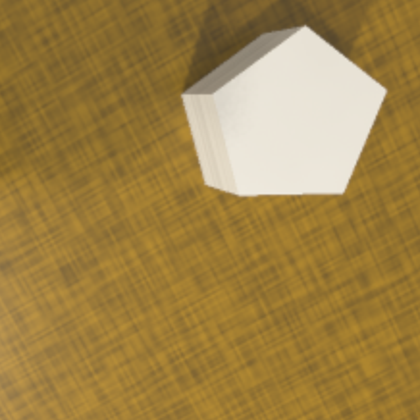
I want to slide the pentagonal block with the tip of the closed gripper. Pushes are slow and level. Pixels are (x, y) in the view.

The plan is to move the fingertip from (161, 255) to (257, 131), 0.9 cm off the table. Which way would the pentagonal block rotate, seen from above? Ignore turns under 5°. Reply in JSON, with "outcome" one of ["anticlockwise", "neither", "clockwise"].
{"outcome": "neither"}
